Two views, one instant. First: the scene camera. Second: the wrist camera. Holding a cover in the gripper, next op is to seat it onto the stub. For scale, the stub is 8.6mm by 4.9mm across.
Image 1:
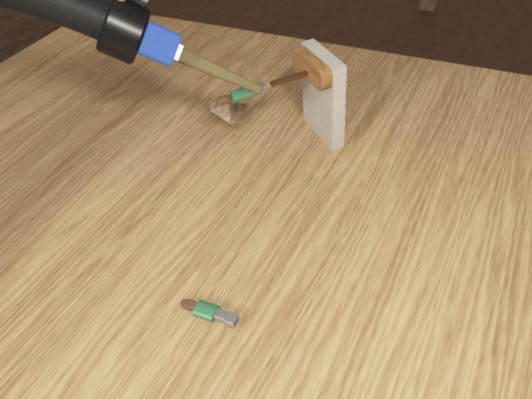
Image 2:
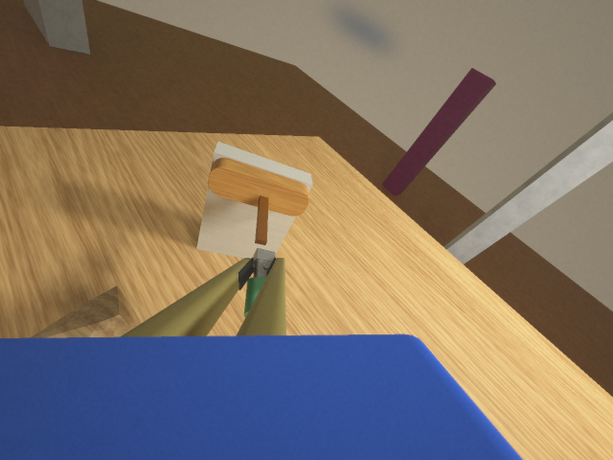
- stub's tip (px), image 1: (271, 83)
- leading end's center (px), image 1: (264, 86)
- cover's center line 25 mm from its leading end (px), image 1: (247, 92)
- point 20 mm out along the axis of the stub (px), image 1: (257, 88)
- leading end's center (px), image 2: (264, 253)
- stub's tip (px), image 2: (260, 242)
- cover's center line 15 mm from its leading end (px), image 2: (263, 270)
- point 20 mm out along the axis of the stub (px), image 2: (259, 263)
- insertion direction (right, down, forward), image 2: [-0.08, -0.73, 0.68]
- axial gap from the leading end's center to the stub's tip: 11 mm
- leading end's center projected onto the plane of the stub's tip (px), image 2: (264, 242)
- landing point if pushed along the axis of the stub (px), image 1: (272, 84)

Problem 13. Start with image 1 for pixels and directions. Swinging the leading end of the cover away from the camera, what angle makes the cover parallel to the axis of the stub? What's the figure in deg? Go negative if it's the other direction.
0

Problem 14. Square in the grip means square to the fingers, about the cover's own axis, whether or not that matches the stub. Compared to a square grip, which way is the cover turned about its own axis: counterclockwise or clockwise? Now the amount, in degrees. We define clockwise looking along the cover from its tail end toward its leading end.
25° clockwise

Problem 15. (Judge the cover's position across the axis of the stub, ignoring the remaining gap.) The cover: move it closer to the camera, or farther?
Farther

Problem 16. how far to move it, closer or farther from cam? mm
farther, 3 mm

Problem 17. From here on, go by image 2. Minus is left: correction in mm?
-3 mm
